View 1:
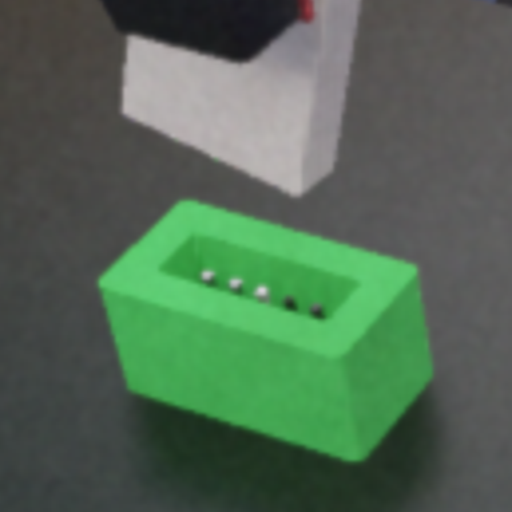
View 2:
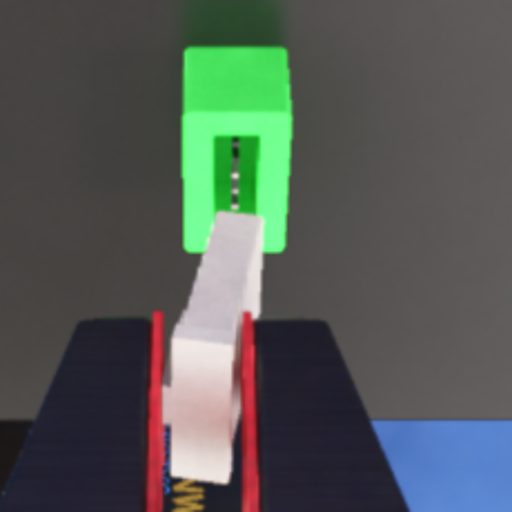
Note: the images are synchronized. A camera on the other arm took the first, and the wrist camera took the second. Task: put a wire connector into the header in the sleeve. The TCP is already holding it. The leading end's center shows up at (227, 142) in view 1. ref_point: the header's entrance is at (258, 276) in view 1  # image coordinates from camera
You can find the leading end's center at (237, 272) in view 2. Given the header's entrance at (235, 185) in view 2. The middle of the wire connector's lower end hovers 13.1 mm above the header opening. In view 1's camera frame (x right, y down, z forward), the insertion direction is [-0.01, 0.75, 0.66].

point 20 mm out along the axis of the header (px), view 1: (212, 67)
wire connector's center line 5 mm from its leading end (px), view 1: (234, 87)
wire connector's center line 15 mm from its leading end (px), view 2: (214, 362)
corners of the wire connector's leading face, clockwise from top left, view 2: (216, 209), (264, 214), (258, 332), (213, 326)
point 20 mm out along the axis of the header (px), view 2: (239, 321)
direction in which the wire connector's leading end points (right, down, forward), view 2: [0.18, -0.52, 0.84]
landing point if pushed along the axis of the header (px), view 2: (235, 186)
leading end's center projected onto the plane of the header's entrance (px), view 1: (257, 275)
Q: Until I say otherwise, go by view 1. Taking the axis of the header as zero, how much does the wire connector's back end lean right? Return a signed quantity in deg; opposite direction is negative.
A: 16
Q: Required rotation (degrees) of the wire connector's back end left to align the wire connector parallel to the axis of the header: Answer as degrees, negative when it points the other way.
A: 16
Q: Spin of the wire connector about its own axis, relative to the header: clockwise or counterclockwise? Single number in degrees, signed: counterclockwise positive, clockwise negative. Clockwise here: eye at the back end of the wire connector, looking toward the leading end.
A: 0
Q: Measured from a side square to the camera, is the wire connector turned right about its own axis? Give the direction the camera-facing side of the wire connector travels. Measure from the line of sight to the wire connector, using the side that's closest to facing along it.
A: no
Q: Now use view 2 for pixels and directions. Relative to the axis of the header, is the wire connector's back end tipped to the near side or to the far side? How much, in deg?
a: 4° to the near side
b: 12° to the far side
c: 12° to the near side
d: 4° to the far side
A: c
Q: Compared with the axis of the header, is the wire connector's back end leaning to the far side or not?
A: no
